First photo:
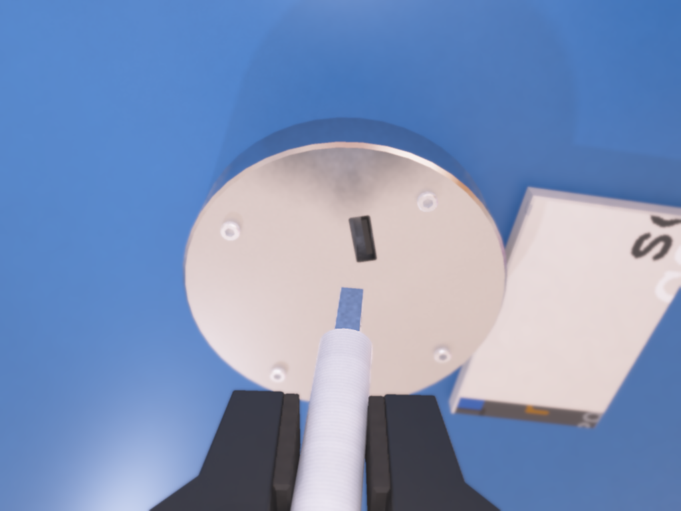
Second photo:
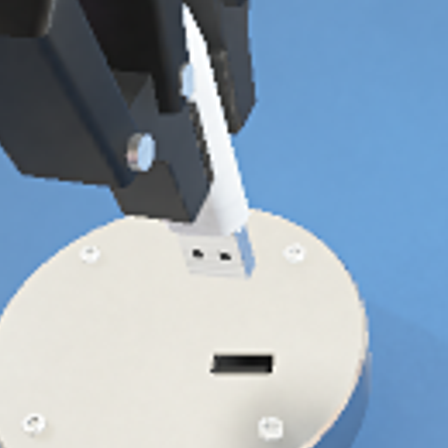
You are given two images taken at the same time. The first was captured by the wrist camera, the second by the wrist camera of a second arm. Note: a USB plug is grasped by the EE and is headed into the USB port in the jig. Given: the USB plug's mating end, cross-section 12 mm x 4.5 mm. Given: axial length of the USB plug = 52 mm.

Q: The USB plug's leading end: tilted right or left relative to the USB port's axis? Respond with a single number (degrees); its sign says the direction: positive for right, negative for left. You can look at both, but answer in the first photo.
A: 5
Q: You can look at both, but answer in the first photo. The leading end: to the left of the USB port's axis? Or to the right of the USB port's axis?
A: Left
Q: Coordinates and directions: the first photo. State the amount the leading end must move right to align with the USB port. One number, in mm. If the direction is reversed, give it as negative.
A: 2.9
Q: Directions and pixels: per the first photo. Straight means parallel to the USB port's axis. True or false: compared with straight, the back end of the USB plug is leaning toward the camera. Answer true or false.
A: false
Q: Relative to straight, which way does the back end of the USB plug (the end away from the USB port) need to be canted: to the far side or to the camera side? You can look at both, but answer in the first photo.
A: Camera side
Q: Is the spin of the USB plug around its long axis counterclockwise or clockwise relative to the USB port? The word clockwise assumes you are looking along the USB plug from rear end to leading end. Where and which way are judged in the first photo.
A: Clockwise
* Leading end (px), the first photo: (351, 309)
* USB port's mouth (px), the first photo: (363, 239)
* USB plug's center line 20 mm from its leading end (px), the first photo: (341, 392)
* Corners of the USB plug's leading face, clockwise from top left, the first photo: (340, 286), (364, 288), (361, 332), (339, 330)
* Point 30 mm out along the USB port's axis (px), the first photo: (366, 322)
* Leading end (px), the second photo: (222, 269)
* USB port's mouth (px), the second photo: (242, 363)
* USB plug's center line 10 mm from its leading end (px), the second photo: (210, 228)
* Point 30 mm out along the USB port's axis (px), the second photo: (216, 265)
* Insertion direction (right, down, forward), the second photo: [0.10, 0.66, 0.75]
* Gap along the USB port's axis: 25.4 mm
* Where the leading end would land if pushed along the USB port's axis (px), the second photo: (243, 352)
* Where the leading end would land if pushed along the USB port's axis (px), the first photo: (350, 241)
